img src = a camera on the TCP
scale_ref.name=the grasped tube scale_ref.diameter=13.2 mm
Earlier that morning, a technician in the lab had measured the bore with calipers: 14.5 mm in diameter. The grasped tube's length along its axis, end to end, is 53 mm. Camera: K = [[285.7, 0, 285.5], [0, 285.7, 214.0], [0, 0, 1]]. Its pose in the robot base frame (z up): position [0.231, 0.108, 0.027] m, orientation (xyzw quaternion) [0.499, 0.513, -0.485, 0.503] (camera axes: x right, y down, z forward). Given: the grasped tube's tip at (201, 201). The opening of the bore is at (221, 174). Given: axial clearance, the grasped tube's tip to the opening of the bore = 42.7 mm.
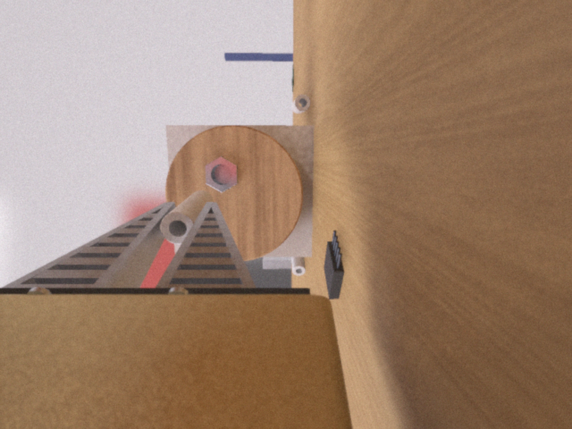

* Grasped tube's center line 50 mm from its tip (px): (179, 226)
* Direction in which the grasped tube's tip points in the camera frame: [-0.11, -0.24, 0.96]
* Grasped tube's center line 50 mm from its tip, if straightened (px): (168, 219)
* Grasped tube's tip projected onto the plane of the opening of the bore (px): (217, 193)

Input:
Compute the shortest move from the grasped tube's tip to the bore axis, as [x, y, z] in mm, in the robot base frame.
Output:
[-13.2, 2.0, -3.1]

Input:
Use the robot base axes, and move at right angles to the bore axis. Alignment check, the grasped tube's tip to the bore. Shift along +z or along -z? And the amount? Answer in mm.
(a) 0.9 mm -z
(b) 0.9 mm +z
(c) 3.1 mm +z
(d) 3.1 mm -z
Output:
d

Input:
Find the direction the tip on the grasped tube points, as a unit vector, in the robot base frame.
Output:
[-0.21, -0.97, 0.08]

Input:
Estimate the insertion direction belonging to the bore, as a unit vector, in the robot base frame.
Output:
[-0.15, -0.99, 0.00]

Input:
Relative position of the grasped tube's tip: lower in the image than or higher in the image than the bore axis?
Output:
Lower

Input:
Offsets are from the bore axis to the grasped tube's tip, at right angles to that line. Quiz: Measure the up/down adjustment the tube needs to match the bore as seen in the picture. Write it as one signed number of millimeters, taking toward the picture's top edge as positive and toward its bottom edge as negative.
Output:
+13.4 mm

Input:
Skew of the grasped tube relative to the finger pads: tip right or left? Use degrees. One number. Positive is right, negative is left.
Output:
-6

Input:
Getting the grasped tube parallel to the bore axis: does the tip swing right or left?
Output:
Right

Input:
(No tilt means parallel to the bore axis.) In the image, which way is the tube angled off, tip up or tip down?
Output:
Tip up
